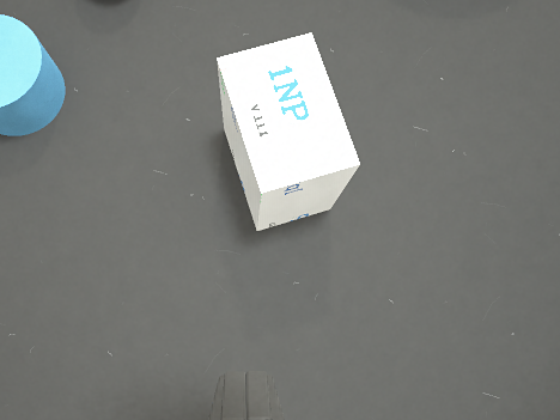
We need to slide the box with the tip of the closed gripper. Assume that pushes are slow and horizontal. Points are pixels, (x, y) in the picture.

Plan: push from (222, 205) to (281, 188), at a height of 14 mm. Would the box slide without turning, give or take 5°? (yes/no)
no
